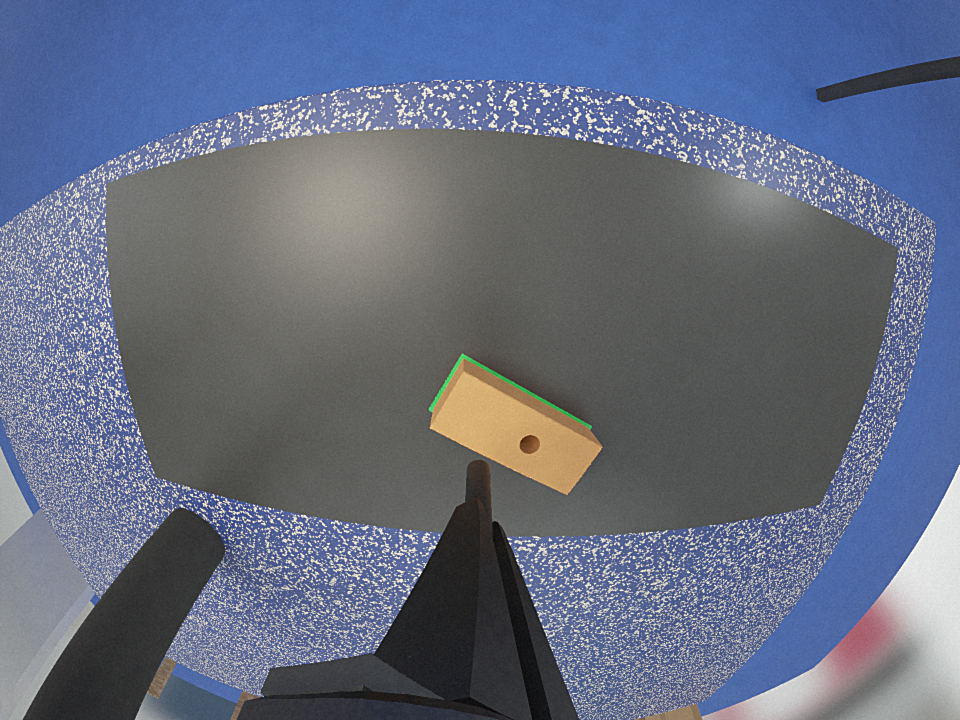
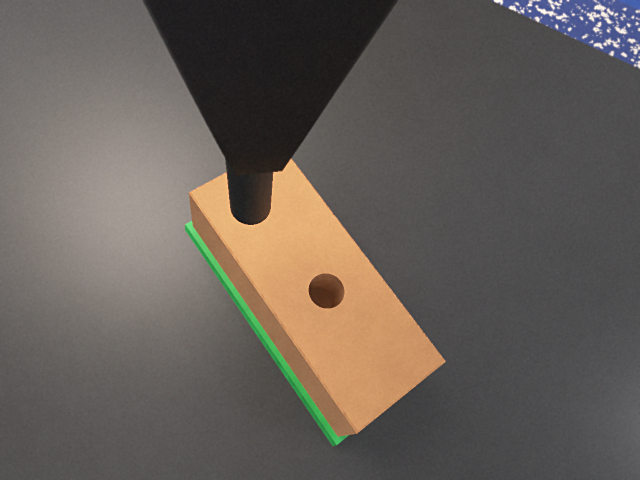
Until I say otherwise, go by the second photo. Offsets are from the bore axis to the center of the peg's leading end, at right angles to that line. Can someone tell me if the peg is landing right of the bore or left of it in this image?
It's landing left of it.

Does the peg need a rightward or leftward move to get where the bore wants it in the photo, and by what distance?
Rightward, 26.9 mm

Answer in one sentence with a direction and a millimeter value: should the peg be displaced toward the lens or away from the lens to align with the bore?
It should be displaced 5.1 mm toward the lens.

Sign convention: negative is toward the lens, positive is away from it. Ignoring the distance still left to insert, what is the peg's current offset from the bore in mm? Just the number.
5.1

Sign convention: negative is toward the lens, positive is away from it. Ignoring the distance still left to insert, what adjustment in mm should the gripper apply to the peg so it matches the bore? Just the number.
-5.1

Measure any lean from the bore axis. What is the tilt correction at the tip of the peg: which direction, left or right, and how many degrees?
Left, 3°

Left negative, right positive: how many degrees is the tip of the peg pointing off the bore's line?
3°

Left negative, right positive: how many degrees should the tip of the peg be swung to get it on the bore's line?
-3°
